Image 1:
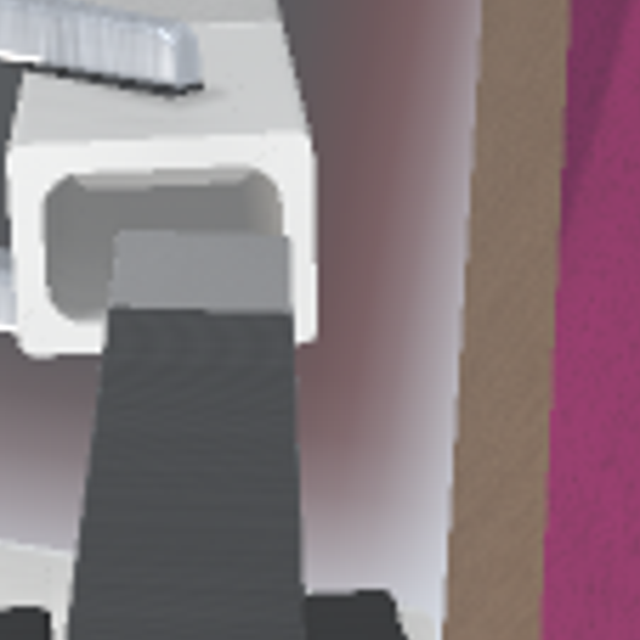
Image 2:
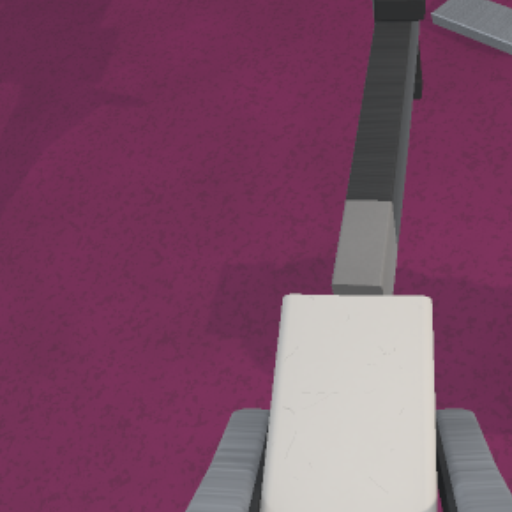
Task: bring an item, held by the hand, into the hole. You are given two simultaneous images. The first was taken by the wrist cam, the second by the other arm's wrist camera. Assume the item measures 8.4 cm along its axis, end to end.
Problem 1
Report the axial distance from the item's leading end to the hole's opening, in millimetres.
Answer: 9.1

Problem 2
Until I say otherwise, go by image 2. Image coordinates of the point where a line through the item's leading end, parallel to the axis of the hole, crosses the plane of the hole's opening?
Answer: [359, 356]

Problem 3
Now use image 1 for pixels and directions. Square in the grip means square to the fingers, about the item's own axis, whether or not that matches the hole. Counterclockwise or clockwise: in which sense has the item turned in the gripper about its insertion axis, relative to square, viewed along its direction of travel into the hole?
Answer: Clockwise

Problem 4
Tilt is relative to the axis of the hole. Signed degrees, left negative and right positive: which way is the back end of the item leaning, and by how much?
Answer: -2°

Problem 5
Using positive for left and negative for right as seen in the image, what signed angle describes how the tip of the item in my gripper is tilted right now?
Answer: -2°

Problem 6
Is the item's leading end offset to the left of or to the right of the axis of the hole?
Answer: Right

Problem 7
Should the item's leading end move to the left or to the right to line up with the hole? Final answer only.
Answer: Left

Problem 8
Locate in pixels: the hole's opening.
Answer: [163, 245]

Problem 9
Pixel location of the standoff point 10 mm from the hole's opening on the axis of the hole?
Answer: [164, 278]

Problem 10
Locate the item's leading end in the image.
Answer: [202, 273]

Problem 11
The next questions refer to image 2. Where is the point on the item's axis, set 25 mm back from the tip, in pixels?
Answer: [376, 194]

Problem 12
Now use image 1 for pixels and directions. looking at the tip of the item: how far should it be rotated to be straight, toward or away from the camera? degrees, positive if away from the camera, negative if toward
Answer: +5°

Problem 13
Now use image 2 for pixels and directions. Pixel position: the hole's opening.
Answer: [359, 345]

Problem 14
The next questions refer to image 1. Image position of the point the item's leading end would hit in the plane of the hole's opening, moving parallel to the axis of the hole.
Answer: [200, 243]

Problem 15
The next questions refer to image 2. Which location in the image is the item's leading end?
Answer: [361, 309]

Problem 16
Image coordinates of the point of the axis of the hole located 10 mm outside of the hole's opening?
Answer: [361, 293]

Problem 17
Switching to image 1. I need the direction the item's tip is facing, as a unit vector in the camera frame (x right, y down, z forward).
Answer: [0.04, -0.43, 0.90]

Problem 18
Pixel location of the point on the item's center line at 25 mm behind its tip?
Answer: [197, 392]
